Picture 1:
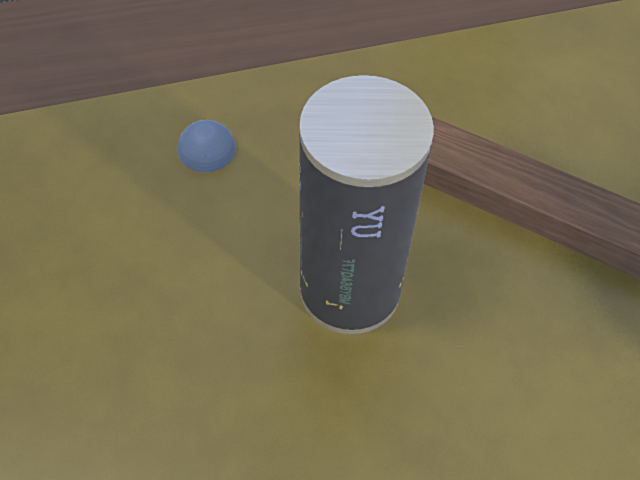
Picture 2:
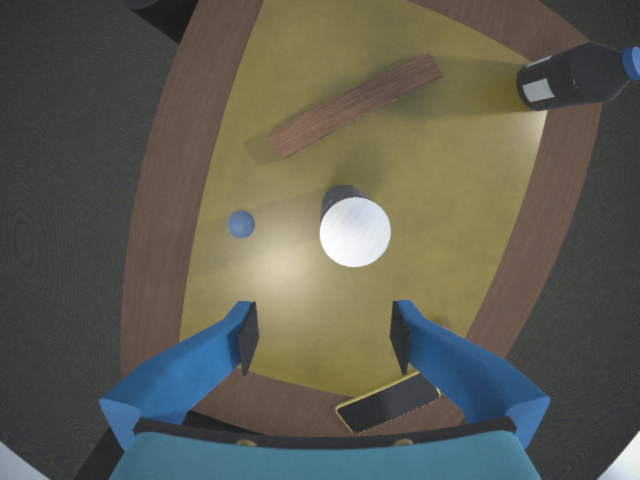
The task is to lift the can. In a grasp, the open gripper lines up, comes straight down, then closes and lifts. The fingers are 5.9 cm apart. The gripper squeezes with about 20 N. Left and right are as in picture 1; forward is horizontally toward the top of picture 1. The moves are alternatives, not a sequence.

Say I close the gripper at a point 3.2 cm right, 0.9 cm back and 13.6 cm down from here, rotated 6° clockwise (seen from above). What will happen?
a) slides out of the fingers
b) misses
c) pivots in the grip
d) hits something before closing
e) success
e

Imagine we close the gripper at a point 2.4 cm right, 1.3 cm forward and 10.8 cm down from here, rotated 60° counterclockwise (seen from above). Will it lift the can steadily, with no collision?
No

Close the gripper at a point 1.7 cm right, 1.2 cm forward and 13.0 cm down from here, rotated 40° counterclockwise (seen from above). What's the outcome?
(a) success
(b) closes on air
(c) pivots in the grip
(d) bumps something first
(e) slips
d

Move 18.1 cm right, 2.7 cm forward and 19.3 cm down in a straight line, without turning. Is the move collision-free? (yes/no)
yes

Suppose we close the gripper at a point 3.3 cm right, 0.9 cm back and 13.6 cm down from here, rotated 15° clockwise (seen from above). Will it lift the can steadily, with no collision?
Yes

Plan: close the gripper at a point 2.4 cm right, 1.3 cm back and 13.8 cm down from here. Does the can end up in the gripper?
Yes
